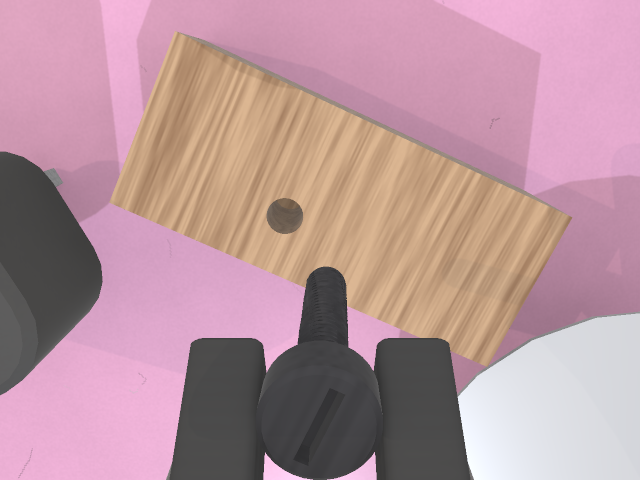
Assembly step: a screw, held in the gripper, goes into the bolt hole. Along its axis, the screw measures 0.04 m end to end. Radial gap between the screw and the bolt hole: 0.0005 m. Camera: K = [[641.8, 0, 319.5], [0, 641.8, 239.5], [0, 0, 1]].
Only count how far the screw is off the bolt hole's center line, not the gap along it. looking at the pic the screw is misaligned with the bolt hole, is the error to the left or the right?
to the right
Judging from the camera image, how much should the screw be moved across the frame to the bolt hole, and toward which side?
7.6 mm toward the left
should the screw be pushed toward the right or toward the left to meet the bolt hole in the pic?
toward the left
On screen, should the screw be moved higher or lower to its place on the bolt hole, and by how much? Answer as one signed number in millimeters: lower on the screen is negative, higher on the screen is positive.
+4.1 mm
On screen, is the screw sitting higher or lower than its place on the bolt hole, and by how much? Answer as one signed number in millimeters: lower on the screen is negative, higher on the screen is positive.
-4.1 mm
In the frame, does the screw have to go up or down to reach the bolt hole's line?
It has to go up in the frame.
